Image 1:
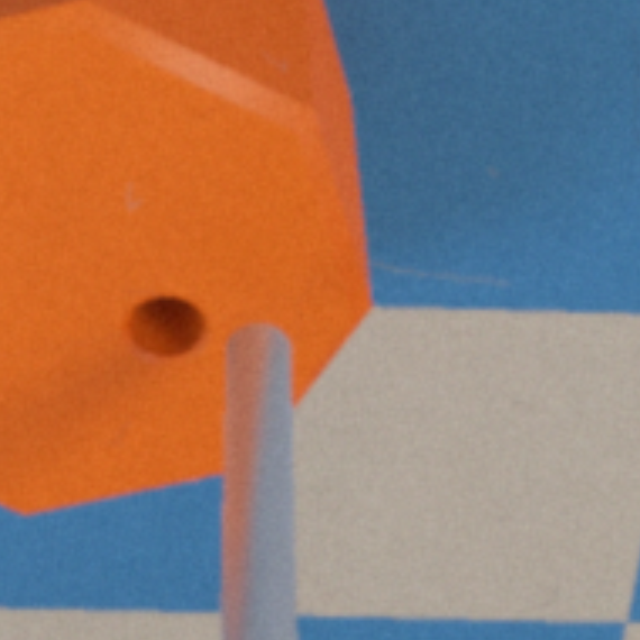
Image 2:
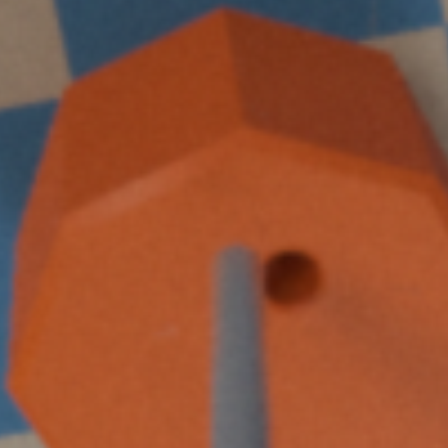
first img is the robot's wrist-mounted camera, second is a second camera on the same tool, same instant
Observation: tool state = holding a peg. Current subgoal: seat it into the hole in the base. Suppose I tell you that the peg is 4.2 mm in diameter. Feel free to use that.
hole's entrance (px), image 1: (166, 330)
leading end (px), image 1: (258, 350)
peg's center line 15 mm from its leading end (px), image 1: (258, 497)
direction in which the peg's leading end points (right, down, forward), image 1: [0.01, -0.51, 0.86]
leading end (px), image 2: (237, 268)
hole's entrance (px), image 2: (290, 280)
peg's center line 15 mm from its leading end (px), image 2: (239, 380)
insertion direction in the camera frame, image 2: [-0.09, -0.36, 0.93]
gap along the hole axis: 6.6 mm
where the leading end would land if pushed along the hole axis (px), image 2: (231, 227)
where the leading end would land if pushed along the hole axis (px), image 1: (256, 287)
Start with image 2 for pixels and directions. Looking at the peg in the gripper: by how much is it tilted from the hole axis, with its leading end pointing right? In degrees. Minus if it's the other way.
4
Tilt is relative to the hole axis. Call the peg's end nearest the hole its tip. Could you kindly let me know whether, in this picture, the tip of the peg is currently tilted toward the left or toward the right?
The tip is tilted toward the right.
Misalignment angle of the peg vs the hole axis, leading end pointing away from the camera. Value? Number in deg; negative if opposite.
-2
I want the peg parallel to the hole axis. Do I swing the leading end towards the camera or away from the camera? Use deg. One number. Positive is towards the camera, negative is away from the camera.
-2
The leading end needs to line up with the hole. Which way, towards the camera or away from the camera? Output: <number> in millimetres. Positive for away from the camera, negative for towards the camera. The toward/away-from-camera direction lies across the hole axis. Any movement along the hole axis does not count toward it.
5.8
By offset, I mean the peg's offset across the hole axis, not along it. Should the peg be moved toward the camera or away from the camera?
away from the camera
